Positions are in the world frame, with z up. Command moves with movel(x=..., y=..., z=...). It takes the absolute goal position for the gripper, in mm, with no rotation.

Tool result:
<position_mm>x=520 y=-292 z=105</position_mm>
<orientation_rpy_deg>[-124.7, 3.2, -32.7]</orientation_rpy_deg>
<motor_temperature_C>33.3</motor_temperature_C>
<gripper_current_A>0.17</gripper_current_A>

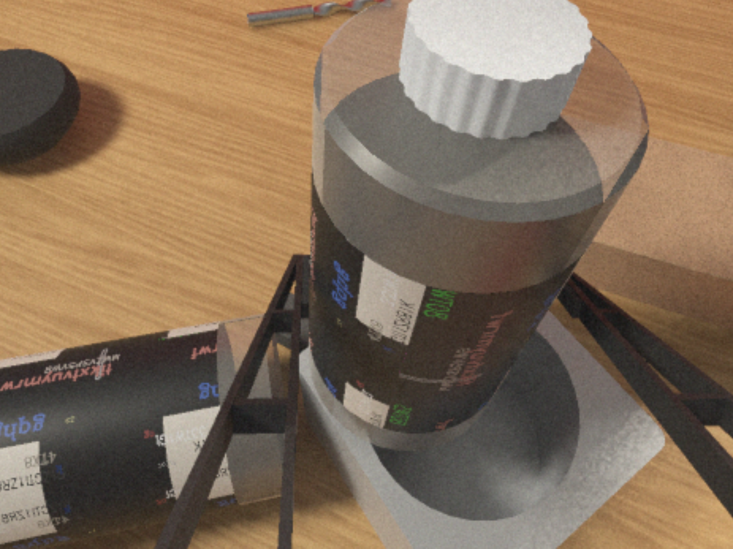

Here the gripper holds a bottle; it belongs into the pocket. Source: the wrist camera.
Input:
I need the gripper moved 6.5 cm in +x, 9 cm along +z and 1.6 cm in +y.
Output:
movel(x=585, y=-276, z=195)
